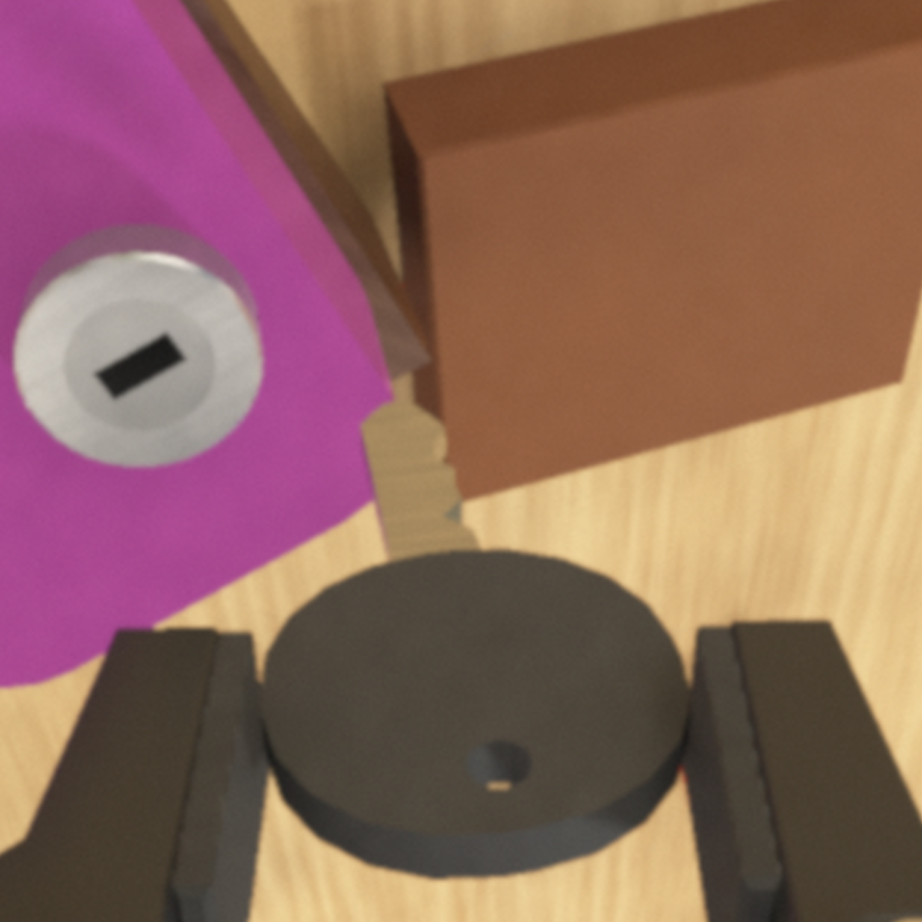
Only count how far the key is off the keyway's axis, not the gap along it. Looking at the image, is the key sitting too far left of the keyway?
No

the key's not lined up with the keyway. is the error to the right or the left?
to the right

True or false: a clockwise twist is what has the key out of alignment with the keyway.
True

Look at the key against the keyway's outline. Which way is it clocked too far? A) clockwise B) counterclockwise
A

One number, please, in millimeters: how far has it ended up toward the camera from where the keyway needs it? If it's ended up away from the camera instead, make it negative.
-3.6 mm
